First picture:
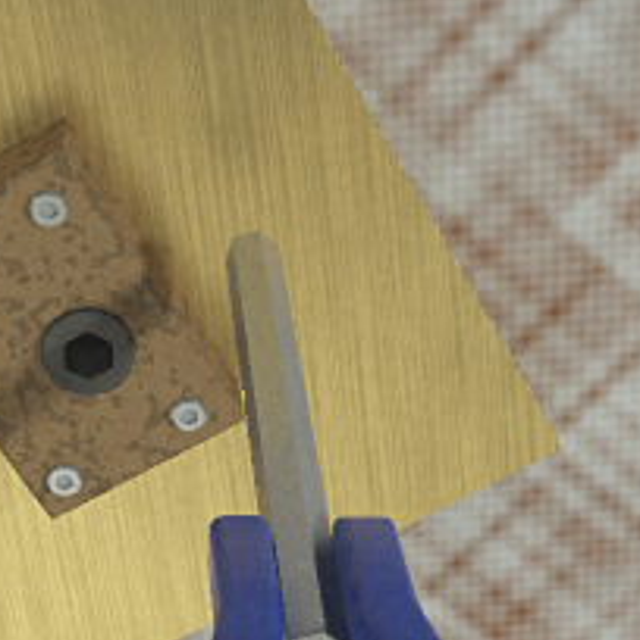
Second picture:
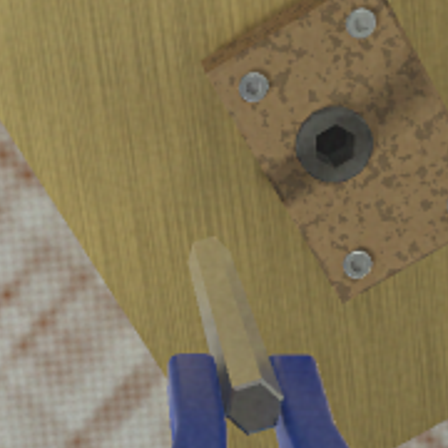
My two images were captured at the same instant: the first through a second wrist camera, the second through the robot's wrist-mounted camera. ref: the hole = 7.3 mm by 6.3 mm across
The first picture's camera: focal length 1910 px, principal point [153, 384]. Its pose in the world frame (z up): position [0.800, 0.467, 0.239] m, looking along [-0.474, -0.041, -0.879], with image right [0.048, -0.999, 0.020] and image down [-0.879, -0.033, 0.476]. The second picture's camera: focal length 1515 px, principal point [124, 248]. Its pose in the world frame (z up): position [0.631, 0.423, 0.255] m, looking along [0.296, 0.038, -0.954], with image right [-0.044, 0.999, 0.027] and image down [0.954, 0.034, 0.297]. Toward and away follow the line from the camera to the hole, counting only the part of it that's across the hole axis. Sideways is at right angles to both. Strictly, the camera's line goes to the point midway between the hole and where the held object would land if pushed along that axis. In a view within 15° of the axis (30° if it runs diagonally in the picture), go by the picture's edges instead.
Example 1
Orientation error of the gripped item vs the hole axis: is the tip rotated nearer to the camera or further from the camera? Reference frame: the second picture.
further
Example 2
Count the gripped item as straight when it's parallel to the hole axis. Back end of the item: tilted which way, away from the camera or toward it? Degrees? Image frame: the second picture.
Toward the camera, 4.5°
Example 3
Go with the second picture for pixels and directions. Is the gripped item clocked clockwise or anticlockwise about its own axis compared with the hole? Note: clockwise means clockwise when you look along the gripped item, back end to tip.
clockwise
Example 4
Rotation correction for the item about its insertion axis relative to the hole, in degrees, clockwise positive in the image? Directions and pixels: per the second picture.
-13.9
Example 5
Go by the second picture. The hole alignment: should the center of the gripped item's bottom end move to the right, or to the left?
right
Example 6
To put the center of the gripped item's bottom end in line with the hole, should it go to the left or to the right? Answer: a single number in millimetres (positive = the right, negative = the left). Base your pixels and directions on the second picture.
25.7
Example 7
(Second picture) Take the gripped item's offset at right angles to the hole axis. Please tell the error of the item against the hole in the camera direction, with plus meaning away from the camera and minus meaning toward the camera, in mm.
+6.7 mm
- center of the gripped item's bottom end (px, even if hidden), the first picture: [252, 251]
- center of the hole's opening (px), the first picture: [88, 356]
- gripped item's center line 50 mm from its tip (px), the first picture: [289, 490]
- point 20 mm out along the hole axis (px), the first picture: [86, 432]
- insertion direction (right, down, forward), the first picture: [-0.02, -0.48, 0.88]
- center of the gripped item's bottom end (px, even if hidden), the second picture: [208, 256]
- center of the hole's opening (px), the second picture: [335, 146]
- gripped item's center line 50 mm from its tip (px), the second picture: [235, 343]
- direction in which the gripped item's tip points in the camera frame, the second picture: [-0.01, -0.22, 0.98]
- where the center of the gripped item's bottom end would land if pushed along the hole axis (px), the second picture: [206, 247]
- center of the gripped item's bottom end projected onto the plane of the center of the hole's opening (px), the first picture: [249, 236]
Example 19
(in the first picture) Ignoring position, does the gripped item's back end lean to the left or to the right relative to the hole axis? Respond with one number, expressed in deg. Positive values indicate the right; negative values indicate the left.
0.4
